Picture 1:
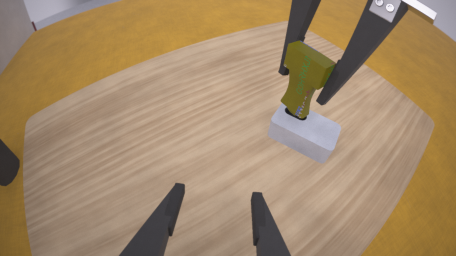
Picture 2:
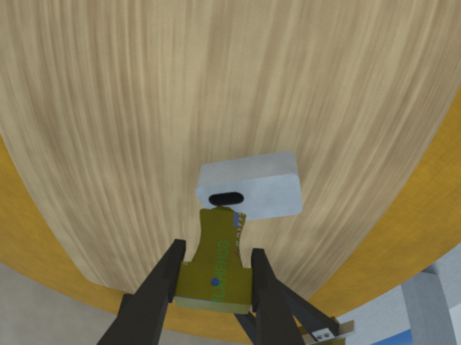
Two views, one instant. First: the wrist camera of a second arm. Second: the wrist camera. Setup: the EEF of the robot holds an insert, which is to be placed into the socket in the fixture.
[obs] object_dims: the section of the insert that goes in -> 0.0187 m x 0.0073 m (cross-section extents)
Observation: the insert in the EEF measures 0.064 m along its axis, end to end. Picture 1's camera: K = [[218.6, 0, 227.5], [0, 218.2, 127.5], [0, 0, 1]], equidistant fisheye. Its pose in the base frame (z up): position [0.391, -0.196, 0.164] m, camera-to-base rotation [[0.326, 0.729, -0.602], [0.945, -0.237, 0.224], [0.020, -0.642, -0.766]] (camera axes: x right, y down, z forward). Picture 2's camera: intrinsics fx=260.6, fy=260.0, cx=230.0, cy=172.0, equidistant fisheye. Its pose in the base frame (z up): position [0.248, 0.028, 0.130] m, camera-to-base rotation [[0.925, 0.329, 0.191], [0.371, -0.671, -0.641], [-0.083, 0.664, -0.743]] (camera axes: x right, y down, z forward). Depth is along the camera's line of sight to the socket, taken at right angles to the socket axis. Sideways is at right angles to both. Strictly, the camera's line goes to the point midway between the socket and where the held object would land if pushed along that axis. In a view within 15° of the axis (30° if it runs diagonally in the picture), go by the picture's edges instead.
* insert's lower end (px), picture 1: [292, 112]
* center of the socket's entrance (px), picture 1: [295, 113]
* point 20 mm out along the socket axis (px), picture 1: [301, 97]
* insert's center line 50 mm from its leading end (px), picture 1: [307, 68]
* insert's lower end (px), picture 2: [223, 207]
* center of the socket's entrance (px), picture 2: [226, 199]
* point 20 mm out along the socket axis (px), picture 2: [222, 224]
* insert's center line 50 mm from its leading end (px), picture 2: [215, 281]
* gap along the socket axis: 0.33 cm
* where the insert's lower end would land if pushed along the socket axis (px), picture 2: [224, 204]
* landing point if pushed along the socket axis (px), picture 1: [291, 115]
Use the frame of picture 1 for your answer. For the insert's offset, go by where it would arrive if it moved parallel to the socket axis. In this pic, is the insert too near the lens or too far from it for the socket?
Too near
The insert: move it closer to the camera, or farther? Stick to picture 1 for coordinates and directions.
Farther
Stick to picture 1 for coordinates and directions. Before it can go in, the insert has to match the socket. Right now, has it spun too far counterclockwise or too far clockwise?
clockwise
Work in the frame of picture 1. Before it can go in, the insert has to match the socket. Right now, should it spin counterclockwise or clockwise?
counterclockwise
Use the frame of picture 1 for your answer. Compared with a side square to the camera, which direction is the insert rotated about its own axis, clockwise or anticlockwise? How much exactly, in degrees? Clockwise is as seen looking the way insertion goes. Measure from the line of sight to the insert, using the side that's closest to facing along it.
clockwise, 29 deg
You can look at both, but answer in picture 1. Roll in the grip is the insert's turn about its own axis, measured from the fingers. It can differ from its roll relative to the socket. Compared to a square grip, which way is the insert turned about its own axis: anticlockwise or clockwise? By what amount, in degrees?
0 deg
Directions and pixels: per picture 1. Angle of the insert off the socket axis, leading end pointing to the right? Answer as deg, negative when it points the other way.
-1
